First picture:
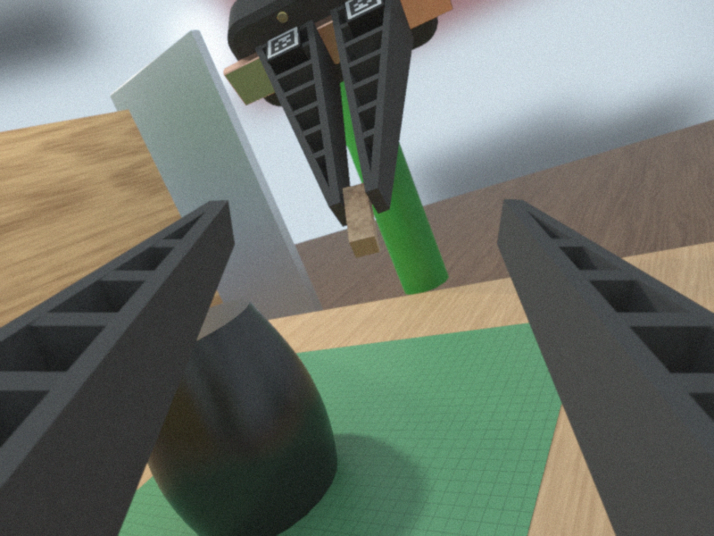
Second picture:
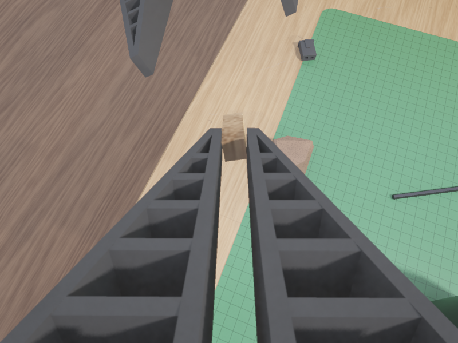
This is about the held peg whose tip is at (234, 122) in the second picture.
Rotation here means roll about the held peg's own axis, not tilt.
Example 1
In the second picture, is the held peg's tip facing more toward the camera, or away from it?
away
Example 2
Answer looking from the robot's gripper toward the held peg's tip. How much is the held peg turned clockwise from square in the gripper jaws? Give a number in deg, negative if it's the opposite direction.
-8
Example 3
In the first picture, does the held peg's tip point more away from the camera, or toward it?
toward
